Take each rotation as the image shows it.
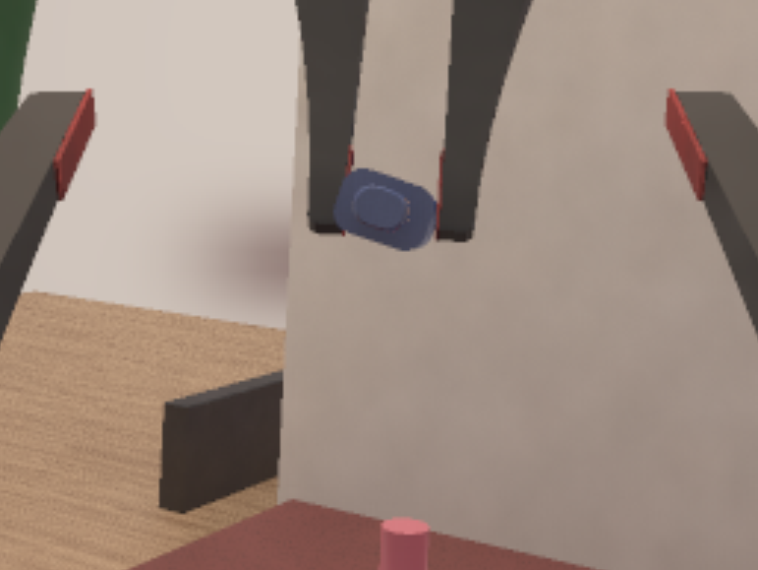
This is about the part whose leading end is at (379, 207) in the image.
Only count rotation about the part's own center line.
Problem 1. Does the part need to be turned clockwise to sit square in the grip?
No

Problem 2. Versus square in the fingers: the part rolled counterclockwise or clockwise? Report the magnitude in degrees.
Clockwise, 15.5°
